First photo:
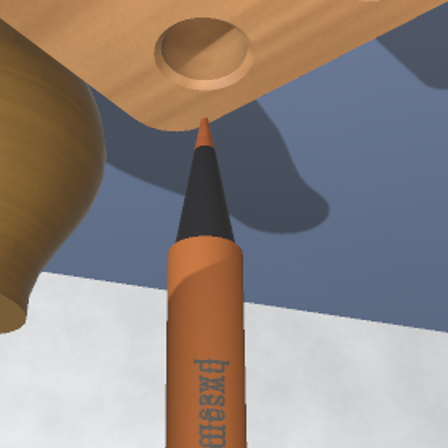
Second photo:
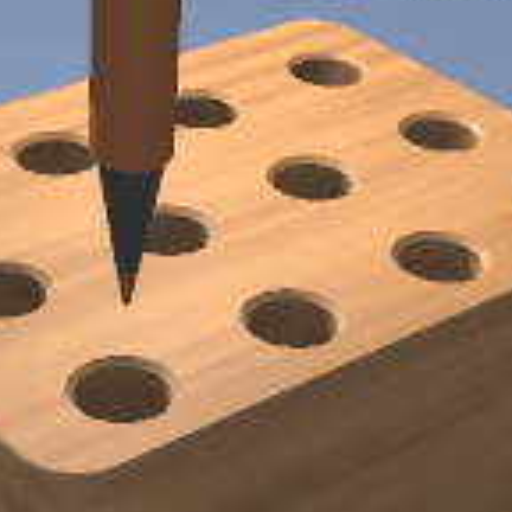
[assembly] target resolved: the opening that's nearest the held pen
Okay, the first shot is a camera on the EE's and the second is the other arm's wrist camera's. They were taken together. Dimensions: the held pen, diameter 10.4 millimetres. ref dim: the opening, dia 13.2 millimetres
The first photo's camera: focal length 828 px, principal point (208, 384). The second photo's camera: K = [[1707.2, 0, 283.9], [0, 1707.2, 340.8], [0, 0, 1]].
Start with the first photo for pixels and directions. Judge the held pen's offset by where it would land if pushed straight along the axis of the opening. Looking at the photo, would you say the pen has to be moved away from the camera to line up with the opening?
Yes
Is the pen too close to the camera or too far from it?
Too close
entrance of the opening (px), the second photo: (122, 388)
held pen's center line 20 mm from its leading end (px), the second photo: (130, 168)
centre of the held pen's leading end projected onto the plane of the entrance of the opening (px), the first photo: (205, 50)
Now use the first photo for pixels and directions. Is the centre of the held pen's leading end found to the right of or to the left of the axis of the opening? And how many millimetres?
0 mm
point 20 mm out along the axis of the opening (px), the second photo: (124, 259)
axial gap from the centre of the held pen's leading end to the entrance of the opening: 13 mm
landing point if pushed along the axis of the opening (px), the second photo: (125, 383)
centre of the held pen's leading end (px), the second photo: (126, 303)
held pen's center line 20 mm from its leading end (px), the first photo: (205, 240)
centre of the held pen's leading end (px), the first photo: (204, 119)
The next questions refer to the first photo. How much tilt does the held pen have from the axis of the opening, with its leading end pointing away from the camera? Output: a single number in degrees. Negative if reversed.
-1
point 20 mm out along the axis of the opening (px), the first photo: (202, 165)
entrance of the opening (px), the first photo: (204, 56)
